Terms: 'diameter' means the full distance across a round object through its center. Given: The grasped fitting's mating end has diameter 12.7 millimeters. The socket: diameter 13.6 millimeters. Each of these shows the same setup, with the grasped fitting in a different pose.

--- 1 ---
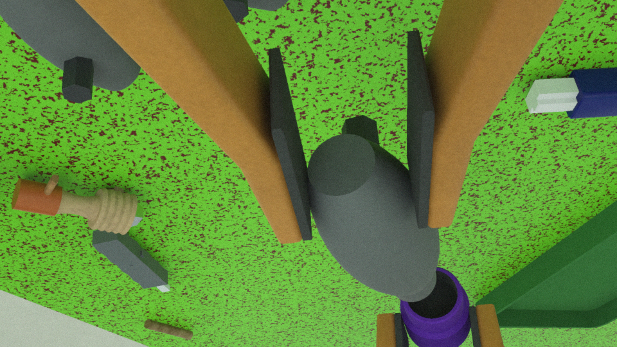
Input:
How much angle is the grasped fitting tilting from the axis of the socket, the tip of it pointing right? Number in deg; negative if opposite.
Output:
7
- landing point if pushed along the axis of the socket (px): [415, 288]
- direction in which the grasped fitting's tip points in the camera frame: [0.34, 0.47, 0.81]

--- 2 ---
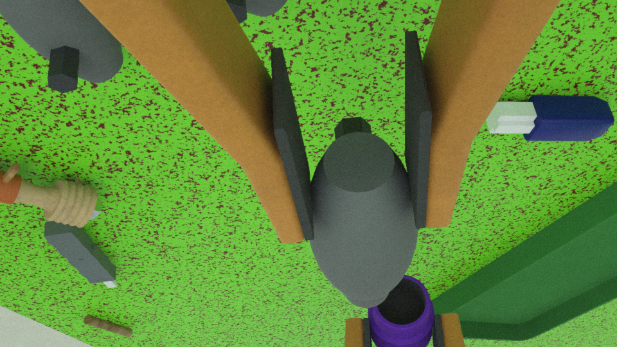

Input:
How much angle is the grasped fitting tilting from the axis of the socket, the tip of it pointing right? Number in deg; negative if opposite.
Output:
-1
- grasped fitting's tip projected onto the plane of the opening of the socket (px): [367, 301]
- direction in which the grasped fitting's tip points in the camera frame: [0.09, 0.51, 0.85]

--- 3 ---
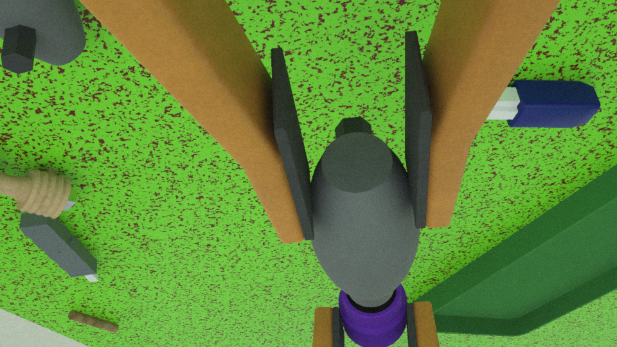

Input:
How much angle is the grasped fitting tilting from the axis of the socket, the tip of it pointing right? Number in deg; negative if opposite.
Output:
0
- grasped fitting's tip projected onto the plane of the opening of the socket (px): [371, 288]
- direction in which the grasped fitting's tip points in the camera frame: [0.12, 0.51, 0.85]

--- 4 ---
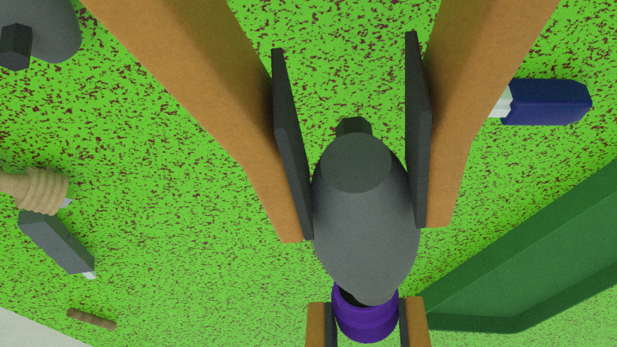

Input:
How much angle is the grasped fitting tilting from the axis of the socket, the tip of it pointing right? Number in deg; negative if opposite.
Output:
1
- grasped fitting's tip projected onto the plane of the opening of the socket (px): [373, 289]
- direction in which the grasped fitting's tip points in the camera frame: [0.13, 0.50, 0.85]

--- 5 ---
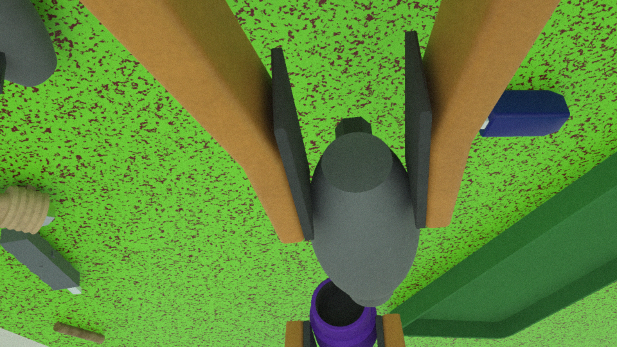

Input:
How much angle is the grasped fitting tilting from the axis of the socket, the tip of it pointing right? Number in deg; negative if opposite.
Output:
0
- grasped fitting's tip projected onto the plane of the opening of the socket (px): [371, 294]
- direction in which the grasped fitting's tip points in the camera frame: [0.12, 0.51, 0.85]

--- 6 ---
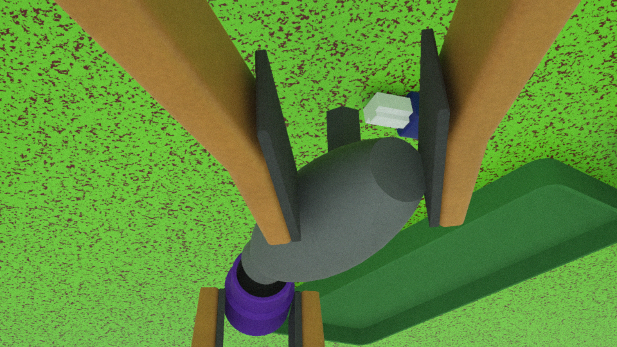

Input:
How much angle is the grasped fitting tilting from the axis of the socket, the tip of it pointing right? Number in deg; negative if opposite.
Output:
-21
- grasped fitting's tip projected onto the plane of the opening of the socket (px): [262, 264]
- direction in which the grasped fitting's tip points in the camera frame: [-0.47, 0.38, 0.80]

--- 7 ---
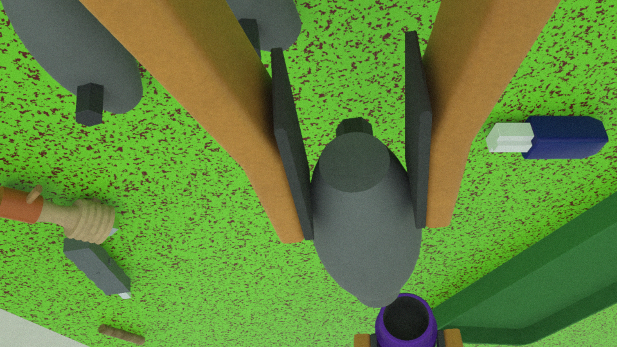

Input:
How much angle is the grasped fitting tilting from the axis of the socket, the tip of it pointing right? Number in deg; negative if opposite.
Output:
2
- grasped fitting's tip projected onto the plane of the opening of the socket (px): [380, 319]
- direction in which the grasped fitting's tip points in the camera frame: [0.15, 0.51, 0.85]

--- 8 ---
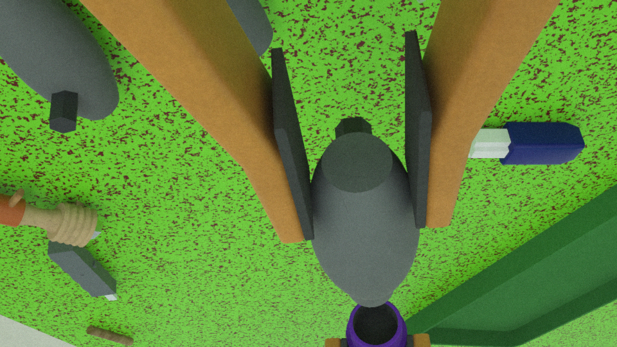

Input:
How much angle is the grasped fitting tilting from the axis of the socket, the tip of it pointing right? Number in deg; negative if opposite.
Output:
0
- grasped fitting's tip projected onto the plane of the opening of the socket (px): [374, 322]
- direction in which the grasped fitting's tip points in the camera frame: [0.12, 0.51, 0.85]
